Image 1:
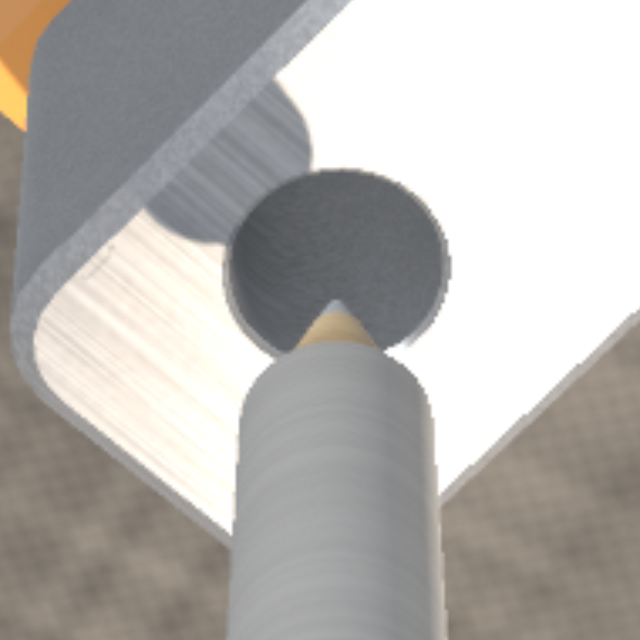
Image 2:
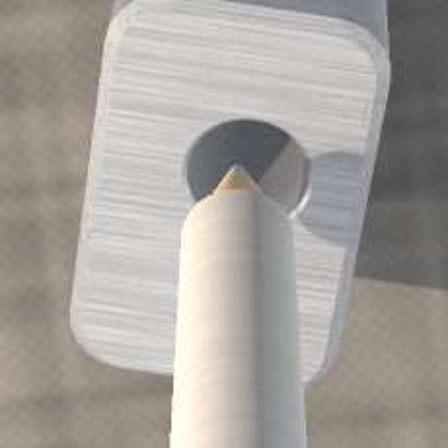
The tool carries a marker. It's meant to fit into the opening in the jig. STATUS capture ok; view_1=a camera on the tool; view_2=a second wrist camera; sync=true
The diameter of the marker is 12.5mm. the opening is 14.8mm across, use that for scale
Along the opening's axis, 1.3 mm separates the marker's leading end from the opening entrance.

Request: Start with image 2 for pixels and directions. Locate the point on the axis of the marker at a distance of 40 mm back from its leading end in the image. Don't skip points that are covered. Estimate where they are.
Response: (238, 363)
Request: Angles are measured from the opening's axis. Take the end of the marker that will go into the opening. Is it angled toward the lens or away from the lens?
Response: Away from the lens
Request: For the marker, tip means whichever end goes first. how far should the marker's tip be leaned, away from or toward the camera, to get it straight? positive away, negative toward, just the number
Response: -2°
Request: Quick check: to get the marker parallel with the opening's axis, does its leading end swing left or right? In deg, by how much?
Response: right, 3°
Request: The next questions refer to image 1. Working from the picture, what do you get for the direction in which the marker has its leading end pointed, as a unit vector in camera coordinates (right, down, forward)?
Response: [0.00, -0.33, 0.95]
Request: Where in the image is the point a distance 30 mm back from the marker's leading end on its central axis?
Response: (336, 545)
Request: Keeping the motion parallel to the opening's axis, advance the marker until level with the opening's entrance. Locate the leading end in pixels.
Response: (335, 299)
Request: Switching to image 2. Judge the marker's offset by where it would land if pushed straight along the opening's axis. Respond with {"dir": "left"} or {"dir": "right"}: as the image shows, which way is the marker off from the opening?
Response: {"dir": "left"}
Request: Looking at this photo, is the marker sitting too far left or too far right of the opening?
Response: It's sitting too far left.
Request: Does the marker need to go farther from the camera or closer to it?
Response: Farther from the camera, by 1.7 mm.
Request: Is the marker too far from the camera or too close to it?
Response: Too close to the camera, by 1.7 mm.
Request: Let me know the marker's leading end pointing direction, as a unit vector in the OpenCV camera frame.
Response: [0.00, -0.33, 0.95]
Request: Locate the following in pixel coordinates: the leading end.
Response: (237, 168)
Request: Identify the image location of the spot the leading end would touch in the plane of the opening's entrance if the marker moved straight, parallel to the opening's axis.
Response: (237, 163)
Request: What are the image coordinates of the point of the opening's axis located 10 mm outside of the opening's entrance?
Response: (243, 220)
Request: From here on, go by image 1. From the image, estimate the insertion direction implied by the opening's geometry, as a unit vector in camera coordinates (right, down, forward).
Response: [-0.06, -0.33, 0.94]
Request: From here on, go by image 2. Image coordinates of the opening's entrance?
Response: (247, 176)
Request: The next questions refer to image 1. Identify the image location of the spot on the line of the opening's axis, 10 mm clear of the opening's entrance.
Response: (346, 341)
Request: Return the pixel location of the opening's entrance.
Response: (336, 271)
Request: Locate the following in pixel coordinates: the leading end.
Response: (336, 308)
